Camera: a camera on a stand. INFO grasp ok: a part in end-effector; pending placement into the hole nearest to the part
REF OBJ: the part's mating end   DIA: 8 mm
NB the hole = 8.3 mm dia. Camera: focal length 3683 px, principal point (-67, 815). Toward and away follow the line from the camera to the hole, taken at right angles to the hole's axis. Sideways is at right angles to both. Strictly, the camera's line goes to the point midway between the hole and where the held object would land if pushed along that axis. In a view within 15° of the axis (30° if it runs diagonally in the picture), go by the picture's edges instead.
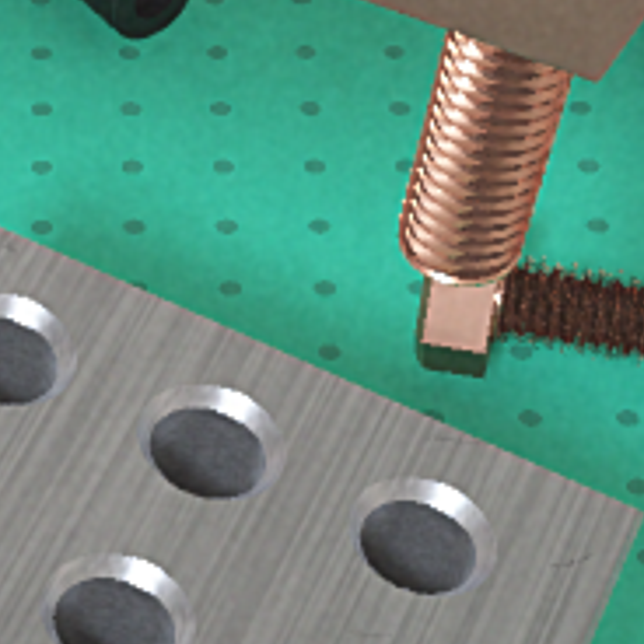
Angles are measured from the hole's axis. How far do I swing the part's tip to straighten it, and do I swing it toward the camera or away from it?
3°, toward the camera
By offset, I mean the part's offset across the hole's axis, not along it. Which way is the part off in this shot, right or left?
It's off to the left.
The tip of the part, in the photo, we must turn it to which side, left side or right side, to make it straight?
left
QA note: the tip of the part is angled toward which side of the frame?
Right
